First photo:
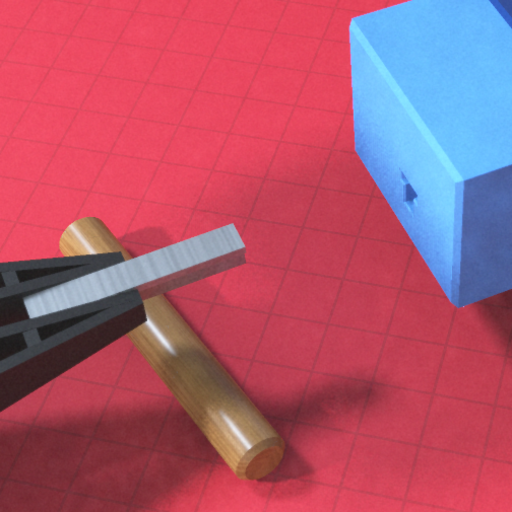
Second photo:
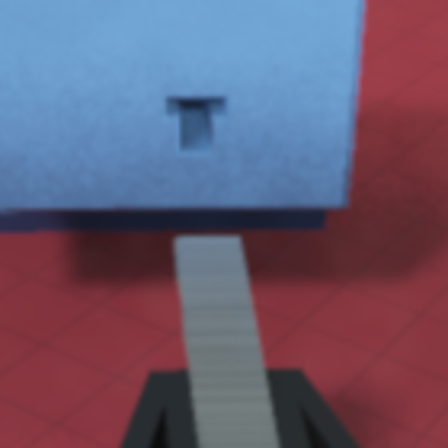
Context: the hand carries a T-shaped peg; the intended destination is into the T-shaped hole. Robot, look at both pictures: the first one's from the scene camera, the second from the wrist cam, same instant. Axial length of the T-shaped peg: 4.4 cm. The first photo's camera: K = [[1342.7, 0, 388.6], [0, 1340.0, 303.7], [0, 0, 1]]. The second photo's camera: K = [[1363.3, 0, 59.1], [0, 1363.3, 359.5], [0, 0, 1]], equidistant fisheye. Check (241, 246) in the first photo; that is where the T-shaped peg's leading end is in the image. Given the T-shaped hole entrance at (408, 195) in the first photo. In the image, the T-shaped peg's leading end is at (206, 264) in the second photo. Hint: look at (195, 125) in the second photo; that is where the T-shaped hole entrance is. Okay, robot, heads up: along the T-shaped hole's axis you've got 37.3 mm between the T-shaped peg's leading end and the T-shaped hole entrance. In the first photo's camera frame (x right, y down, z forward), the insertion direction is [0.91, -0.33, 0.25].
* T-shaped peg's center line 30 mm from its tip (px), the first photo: (101, 296)
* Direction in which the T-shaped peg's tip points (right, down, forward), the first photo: [0.91, -0.35, 0.23]
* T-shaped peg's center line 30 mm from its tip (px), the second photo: (230, 434)
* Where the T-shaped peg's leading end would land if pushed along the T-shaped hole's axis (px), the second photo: (184, 125)
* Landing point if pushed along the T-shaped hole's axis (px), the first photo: (405, 190)

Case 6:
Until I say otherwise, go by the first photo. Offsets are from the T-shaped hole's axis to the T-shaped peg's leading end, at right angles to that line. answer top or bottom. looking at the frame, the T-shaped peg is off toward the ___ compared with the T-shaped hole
top

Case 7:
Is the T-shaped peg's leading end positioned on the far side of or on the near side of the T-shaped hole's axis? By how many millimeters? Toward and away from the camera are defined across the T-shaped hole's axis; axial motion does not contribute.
Far side, 0.9 mm

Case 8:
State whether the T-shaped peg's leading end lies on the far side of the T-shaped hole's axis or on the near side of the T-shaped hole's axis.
Far side

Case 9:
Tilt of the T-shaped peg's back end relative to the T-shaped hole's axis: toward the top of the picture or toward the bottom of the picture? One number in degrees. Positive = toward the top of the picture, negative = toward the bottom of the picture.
-1

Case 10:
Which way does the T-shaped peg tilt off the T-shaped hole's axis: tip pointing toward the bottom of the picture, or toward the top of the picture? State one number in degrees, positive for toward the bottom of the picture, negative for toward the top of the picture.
-1
